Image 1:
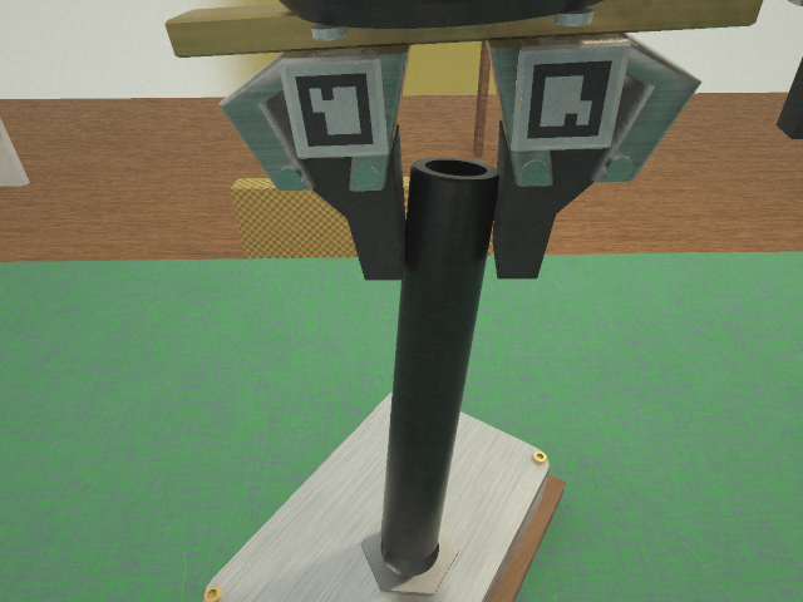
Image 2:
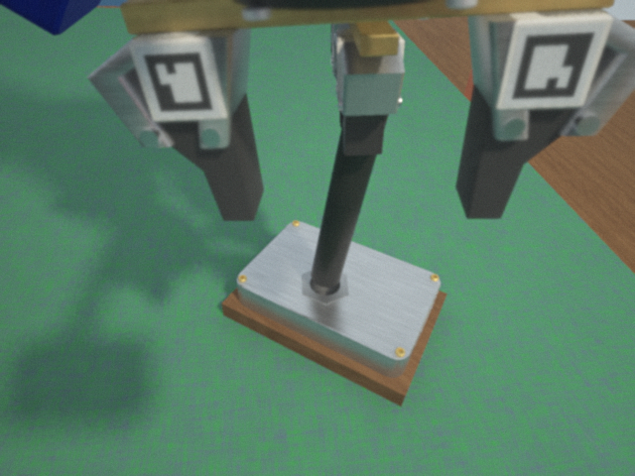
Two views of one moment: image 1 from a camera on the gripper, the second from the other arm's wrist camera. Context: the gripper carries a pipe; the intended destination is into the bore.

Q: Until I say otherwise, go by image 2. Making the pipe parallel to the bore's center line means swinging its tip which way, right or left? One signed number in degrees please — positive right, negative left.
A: 6
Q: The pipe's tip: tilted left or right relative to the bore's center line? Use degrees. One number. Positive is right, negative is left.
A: -6
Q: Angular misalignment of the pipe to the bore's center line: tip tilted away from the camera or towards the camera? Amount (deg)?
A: Away, 3 degrees
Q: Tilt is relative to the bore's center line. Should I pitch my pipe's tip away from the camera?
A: No.
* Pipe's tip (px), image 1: [409, 534]
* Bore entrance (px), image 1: [409, 546]
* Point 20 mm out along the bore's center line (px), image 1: [410, 513]
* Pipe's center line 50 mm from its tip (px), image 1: [423, 426]
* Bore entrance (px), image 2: [325, 283]
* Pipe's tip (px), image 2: [325, 275]
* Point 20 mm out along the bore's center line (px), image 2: [326, 262]
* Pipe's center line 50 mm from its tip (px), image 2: [339, 219]
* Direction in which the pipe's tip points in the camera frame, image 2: [-0.15, 0.70, 0.70]
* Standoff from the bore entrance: 7.8 mm
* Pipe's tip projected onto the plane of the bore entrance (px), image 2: [325, 283]
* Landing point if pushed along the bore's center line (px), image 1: [409, 546]
